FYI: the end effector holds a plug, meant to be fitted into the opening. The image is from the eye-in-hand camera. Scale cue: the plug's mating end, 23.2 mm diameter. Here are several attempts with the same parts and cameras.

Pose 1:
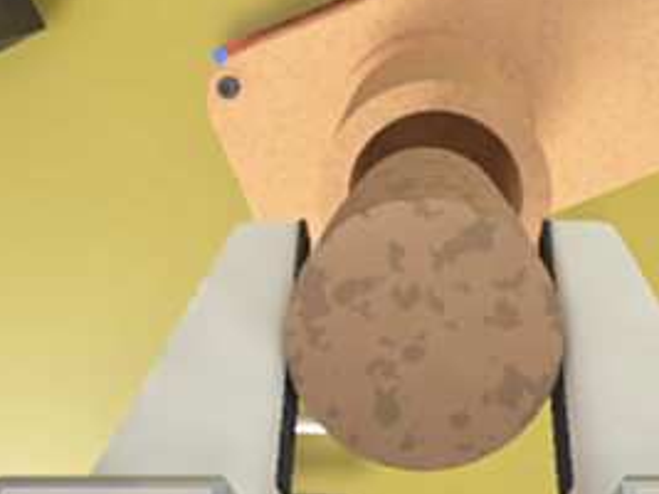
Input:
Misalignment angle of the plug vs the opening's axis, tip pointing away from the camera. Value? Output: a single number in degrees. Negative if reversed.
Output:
3

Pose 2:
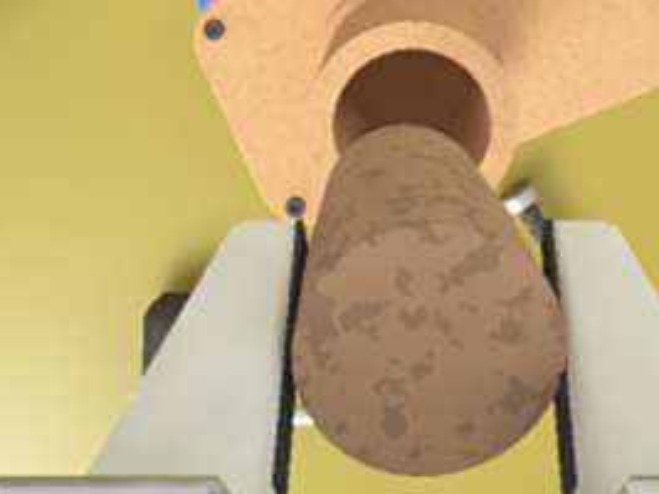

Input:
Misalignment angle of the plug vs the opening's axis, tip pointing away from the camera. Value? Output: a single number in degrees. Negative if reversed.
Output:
-2

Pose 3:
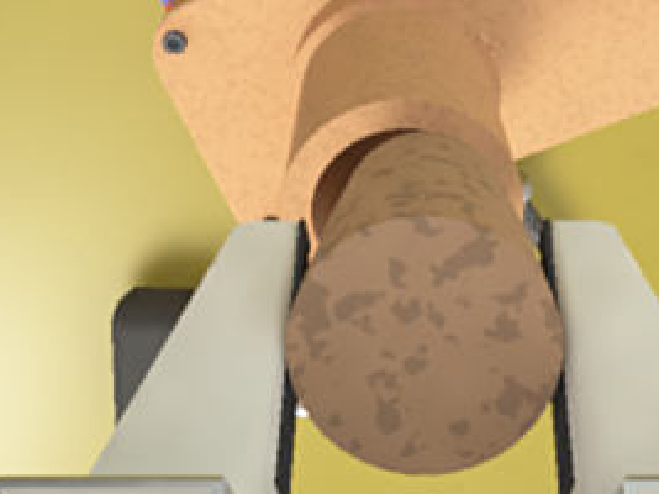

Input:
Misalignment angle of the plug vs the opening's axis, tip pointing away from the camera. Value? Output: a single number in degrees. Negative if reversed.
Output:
10

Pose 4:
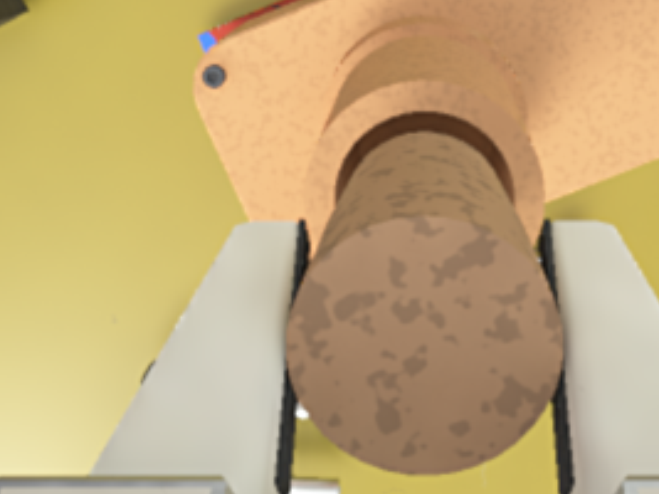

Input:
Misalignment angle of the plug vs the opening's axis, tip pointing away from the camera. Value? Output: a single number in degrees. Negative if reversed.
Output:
0

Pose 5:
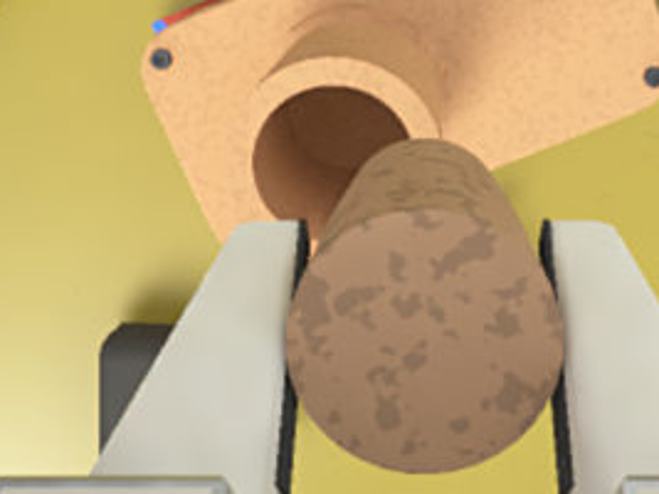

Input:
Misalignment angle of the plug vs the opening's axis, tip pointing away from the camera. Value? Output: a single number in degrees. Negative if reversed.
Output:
2

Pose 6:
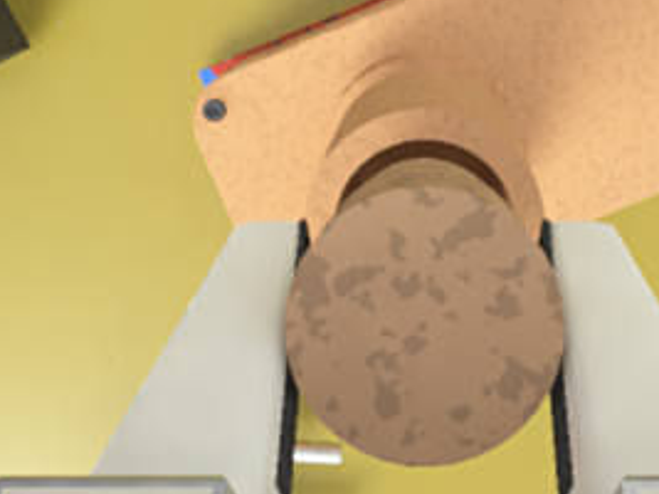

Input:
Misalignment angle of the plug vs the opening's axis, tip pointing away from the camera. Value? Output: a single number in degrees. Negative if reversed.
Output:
6
